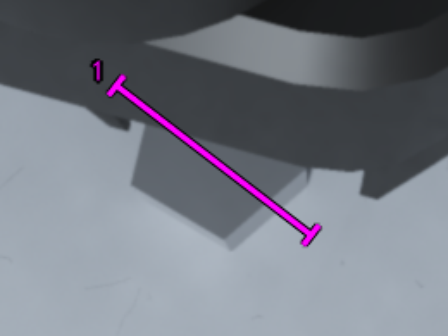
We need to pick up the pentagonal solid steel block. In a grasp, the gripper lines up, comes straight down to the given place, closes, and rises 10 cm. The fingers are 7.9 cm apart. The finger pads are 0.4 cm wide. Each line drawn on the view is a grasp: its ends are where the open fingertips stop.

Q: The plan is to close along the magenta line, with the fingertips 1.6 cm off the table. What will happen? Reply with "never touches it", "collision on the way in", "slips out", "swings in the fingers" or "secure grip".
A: secure grip
